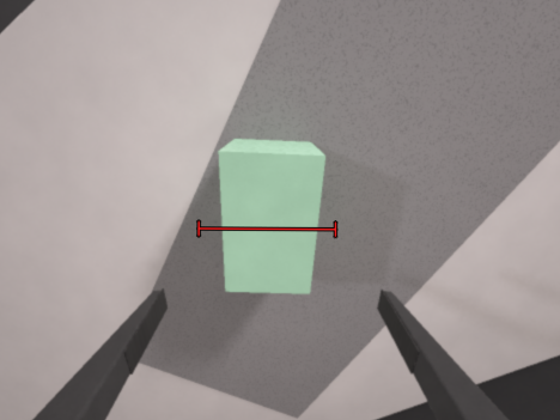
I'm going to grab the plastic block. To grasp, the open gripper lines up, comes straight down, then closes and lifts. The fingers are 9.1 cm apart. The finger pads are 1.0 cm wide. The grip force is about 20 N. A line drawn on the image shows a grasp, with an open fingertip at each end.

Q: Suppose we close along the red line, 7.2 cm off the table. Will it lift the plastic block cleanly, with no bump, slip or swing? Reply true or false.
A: true
